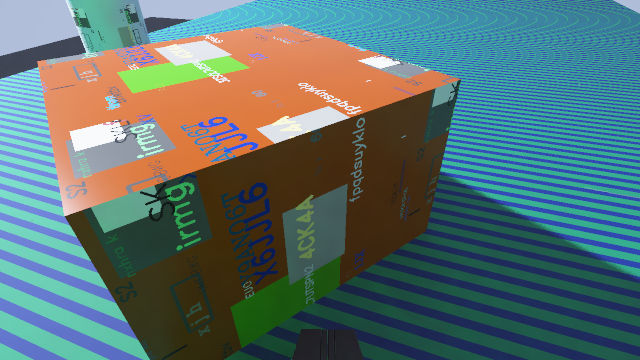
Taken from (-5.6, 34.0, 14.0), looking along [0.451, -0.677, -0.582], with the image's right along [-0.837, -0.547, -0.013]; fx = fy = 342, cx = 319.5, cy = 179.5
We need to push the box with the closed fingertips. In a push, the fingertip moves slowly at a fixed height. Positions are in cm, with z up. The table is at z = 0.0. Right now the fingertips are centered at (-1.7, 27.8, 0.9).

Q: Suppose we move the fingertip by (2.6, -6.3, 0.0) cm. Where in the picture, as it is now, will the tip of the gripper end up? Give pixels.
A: (348, 224)

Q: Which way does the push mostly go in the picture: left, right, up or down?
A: up

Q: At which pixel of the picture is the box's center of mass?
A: (243, 151)

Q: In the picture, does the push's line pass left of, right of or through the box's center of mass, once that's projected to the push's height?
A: Right of it

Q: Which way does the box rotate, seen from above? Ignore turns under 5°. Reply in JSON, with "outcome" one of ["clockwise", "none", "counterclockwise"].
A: {"outcome": "counterclockwise"}

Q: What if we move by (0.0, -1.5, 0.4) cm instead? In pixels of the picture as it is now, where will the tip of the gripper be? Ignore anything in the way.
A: (346, 307)
